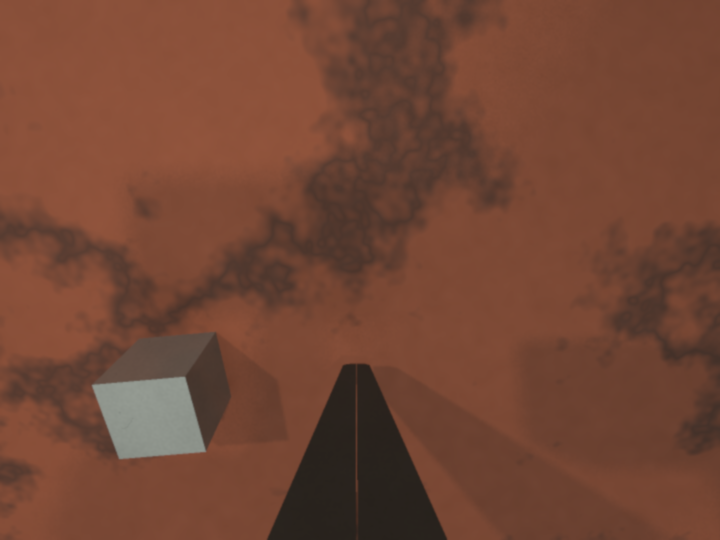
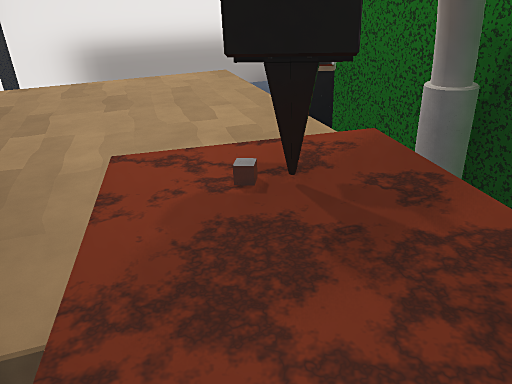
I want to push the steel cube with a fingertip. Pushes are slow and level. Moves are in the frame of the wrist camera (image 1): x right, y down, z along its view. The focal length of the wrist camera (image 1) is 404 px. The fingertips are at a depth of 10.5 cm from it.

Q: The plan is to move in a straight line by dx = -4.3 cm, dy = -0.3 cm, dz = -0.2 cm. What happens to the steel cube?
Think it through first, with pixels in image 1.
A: The push goes from [356, 371] to [189, 361].
In image 1, it goes mostly left.
The center of mass is at [170, 391]. Projected to the push's height, it's at [173, 387].
The push's line passes above the center of mass.
Pushing left, above the center of mass, turns it counterclockwise.
Answer: It slides, and turns counterclockwise by about 20° (seen from above).
